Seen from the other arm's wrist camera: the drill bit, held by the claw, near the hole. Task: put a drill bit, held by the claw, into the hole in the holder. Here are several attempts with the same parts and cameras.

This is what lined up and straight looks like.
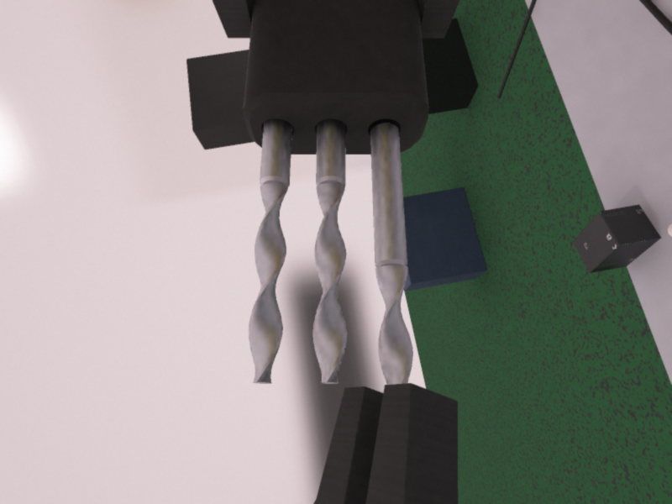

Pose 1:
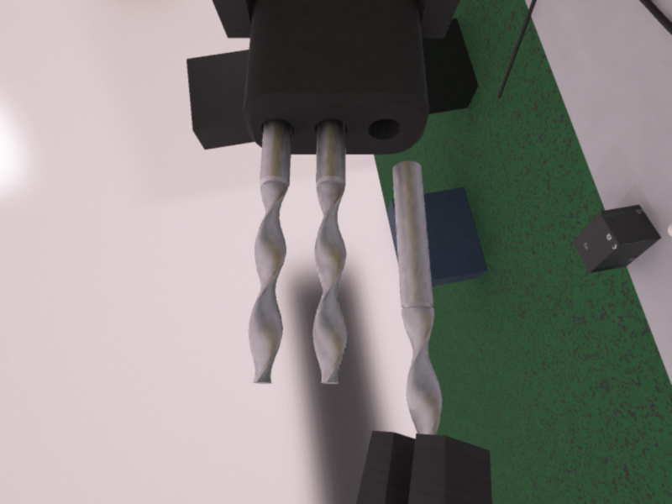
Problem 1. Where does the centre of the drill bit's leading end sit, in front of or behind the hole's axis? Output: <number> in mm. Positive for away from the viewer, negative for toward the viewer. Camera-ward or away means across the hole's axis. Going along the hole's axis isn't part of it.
3.9
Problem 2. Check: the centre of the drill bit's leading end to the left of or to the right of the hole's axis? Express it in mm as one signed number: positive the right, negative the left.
4.4
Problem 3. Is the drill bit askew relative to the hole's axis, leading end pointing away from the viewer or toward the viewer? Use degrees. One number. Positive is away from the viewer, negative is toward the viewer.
0
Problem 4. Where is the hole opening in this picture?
[384, 129]
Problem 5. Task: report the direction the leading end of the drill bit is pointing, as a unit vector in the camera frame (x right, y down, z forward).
[0.00, -0.93, 0.36]

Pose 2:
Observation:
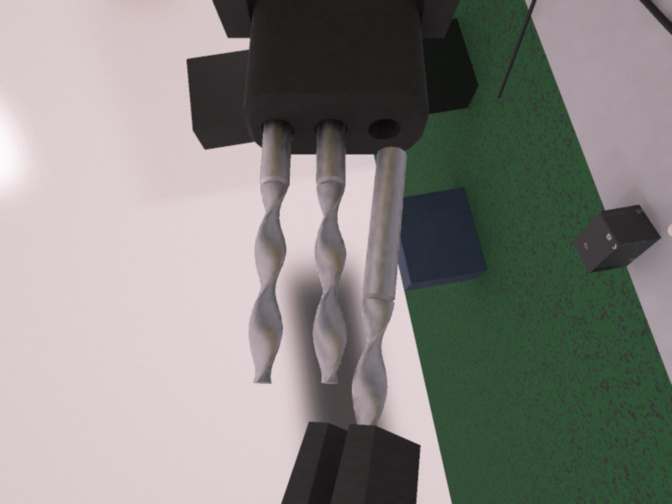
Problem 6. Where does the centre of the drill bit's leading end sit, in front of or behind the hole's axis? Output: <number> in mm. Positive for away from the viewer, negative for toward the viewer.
-1.0
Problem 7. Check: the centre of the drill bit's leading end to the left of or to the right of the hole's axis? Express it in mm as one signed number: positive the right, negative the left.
1.5
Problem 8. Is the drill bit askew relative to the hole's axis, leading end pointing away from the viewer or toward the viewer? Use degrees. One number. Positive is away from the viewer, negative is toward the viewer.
-2
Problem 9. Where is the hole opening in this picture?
[384, 129]
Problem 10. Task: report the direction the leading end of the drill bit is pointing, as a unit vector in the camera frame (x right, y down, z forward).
[0.13, -0.94, 0.31]

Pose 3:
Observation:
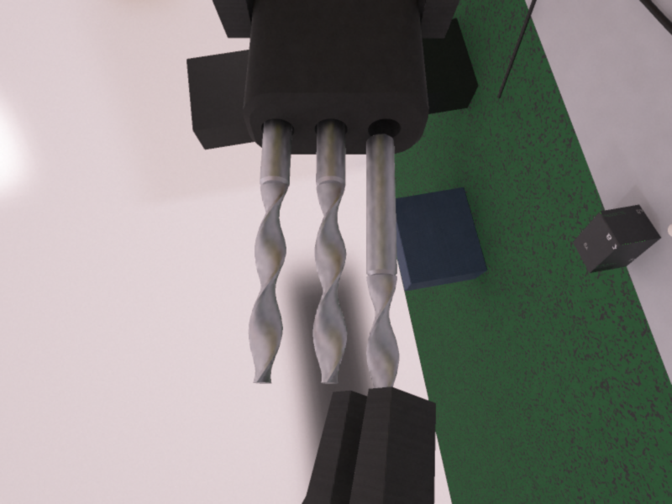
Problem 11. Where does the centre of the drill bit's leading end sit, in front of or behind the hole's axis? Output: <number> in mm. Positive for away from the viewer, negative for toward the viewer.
2.9
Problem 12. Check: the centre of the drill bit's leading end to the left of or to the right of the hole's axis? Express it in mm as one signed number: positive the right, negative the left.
-1.1
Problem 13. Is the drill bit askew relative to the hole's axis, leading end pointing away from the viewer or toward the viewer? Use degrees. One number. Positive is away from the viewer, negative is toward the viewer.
-2
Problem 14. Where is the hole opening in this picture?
[384, 129]
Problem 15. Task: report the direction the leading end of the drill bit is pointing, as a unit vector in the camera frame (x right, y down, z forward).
[0.02, -0.95, 0.32]

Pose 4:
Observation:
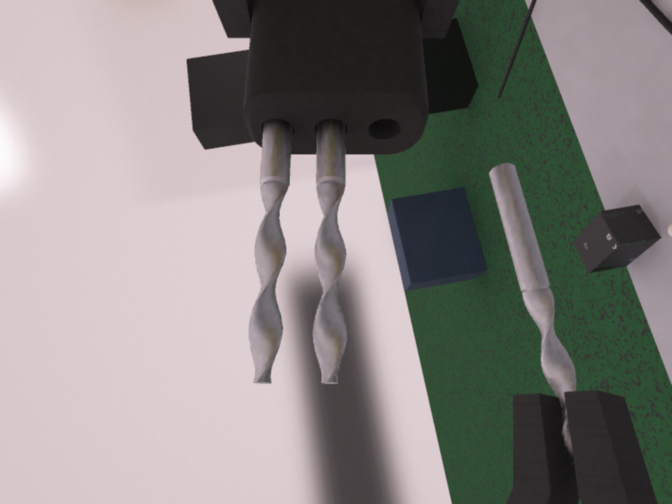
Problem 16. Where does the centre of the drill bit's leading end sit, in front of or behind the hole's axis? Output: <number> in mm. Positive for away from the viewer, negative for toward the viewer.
24.0
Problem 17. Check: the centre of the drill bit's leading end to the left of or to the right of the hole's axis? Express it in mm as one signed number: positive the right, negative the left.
25.7
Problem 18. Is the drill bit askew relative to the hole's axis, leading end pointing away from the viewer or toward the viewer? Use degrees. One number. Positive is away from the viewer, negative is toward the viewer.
-5
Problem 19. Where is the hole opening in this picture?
[384, 129]
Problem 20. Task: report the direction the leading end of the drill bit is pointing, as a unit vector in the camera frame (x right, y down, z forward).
[-0.13, -0.95, 0.30]
